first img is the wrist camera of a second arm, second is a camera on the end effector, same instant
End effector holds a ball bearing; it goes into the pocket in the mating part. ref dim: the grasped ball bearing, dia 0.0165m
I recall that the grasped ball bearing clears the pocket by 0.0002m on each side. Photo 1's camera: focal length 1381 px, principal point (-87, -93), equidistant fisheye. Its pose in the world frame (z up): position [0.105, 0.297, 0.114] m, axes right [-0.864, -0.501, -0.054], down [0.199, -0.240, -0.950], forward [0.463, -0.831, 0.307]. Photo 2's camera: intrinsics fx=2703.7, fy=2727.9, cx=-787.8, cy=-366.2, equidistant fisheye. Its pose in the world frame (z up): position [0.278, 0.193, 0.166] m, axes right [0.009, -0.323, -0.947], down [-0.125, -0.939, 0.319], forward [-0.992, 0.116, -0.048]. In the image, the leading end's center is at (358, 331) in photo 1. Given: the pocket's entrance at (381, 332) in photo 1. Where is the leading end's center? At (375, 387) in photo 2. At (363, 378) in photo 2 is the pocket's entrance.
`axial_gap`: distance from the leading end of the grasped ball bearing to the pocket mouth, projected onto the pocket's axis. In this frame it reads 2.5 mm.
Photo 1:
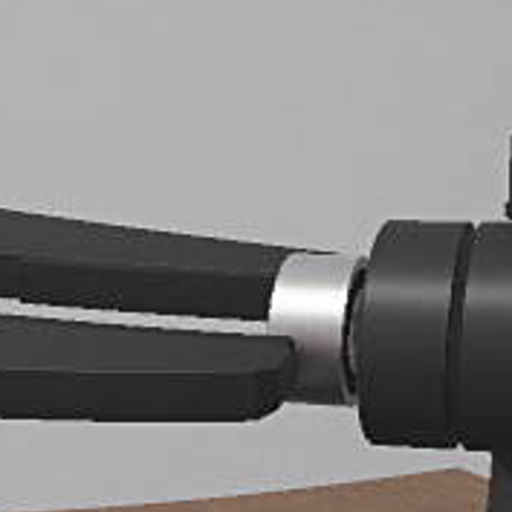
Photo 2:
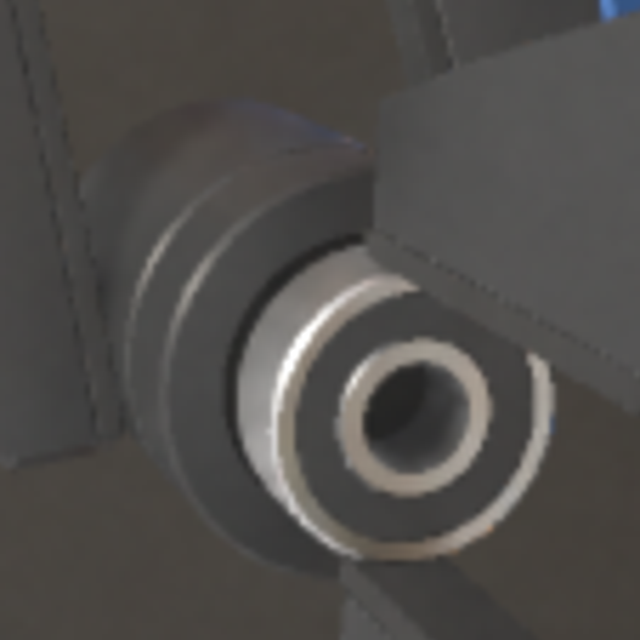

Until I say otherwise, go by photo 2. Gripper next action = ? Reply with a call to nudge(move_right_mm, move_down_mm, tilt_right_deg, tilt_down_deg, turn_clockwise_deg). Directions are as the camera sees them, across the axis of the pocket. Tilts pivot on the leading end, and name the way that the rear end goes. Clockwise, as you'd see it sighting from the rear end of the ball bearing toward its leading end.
nudge(0.0, 0.0, 0, 0, 0)
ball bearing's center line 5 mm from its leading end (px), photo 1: (314, 329)
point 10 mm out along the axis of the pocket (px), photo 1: (292, 328)
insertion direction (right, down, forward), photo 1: [0.85, -0.05, -0.52]
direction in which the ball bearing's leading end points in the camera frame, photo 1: [0.85, -0.05, -0.52]
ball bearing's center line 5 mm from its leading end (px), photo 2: (400, 406)
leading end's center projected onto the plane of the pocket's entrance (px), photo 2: (363, 378)
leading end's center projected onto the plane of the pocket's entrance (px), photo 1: (381, 332)
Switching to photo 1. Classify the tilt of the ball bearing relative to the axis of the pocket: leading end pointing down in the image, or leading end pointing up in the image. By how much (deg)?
0°
